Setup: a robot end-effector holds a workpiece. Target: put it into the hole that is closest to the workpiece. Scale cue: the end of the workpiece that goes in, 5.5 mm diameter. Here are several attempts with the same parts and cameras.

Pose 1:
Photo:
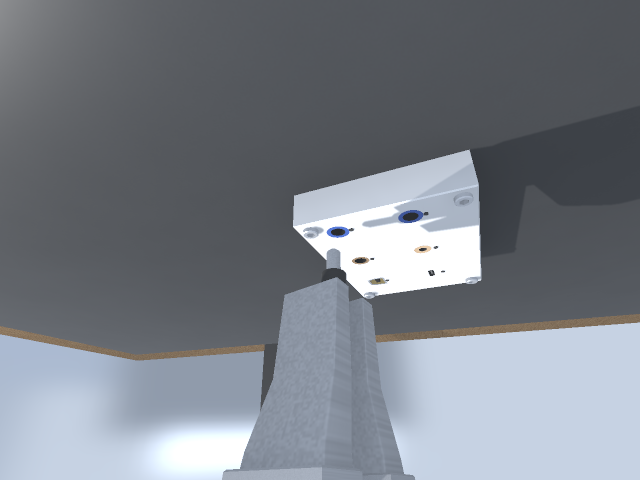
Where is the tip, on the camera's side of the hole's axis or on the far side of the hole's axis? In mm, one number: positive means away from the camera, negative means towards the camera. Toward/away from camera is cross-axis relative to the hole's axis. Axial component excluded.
-3
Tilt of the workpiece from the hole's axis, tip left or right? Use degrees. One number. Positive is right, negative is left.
1

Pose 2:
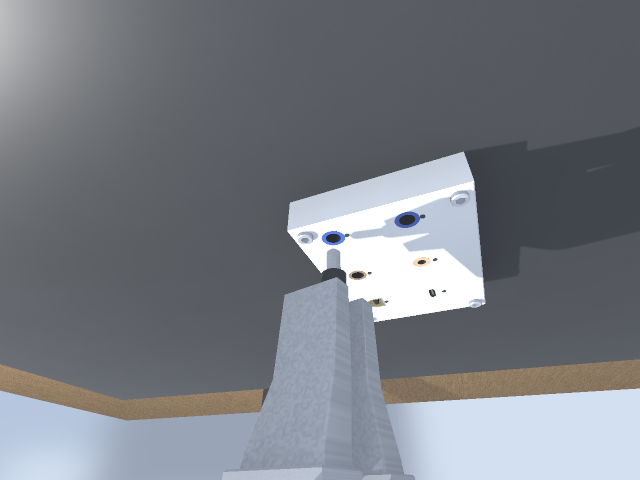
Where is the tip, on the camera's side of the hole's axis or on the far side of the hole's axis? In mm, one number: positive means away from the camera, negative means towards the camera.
0
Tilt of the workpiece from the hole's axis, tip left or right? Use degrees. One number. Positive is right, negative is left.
0

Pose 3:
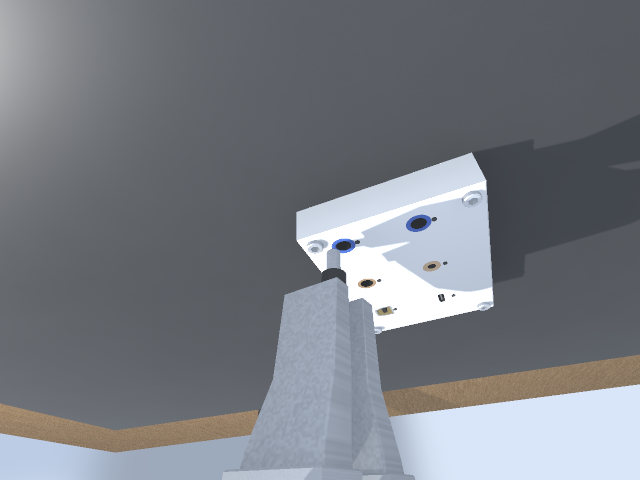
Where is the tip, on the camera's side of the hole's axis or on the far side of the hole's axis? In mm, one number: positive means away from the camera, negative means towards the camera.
0
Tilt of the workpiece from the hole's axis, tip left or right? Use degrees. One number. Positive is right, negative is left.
4

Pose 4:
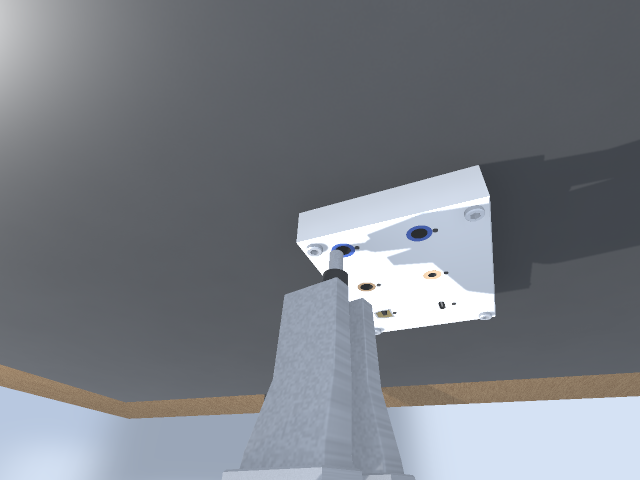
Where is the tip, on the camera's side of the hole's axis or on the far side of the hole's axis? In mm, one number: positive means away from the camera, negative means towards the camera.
0
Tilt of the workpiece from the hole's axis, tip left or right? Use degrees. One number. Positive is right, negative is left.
2

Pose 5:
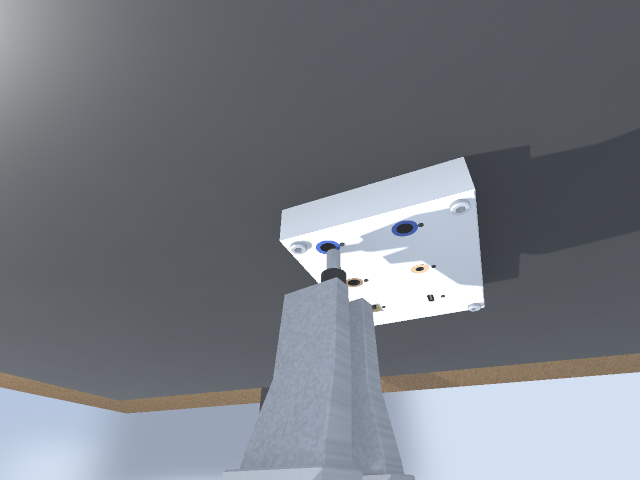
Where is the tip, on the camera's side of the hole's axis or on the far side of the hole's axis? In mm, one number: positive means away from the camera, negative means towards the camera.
3
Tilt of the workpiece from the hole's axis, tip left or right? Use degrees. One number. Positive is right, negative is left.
1

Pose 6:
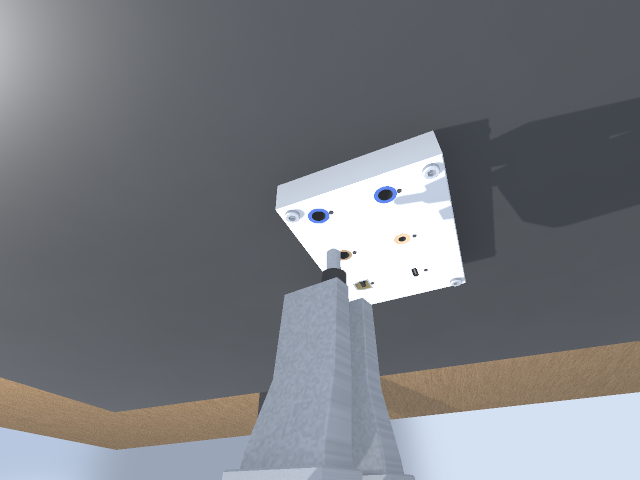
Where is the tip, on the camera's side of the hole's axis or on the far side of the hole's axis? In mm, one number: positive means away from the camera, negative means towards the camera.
-2
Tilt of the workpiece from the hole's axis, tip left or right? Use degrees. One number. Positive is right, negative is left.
2

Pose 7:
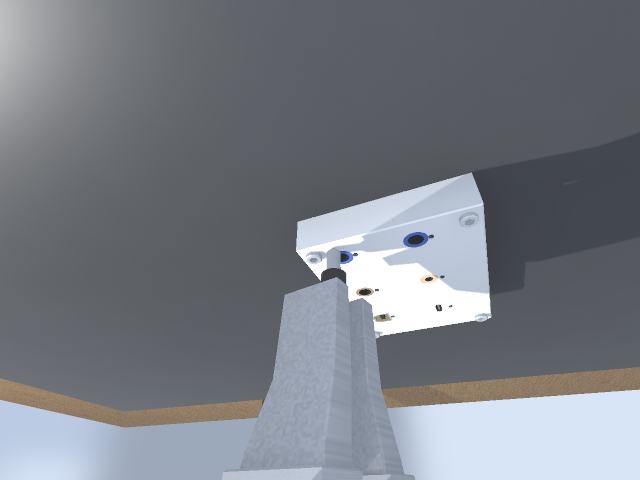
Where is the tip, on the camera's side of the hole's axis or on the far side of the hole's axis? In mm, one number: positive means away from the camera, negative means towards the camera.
-5
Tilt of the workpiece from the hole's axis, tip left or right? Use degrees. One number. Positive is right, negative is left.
1

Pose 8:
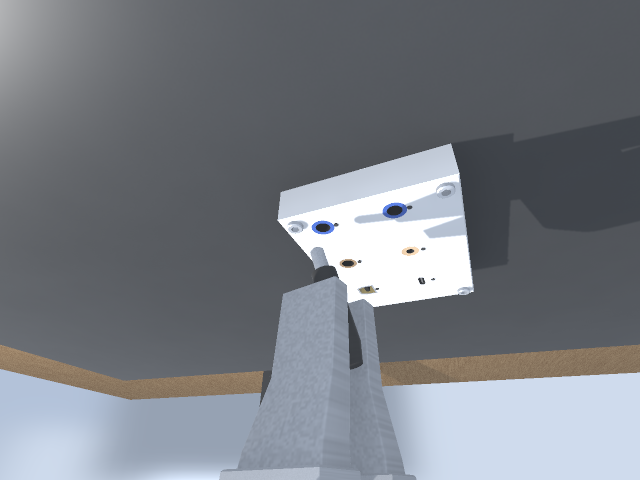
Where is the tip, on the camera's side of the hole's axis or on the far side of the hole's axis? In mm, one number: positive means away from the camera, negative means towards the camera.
-2
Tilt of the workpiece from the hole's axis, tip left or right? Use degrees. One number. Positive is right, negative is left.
-16
